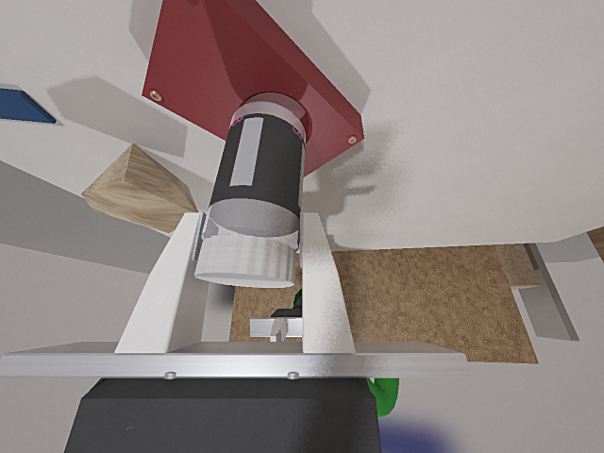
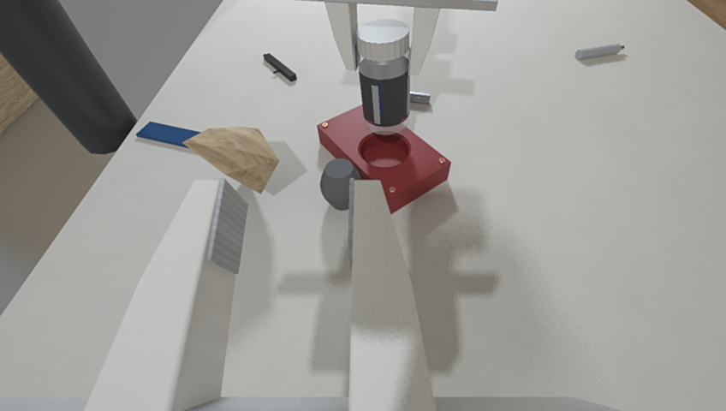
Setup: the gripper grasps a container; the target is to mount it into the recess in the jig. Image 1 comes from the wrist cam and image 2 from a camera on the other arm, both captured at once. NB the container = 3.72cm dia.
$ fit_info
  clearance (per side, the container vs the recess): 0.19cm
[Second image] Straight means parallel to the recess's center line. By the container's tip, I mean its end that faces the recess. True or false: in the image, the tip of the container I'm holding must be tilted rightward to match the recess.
False
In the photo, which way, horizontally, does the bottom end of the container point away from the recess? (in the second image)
Right
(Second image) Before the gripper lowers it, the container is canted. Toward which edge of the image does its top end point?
Left
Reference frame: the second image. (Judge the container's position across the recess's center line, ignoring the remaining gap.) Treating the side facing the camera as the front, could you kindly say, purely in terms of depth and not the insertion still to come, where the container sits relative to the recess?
Behind it
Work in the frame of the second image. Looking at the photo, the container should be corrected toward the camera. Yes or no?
Yes
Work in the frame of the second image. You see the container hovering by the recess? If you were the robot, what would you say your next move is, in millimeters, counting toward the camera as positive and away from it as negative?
+12.6 mm
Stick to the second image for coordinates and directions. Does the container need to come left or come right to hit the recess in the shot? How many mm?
Left, 1.6 mm
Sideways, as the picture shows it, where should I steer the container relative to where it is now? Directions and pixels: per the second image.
Further left
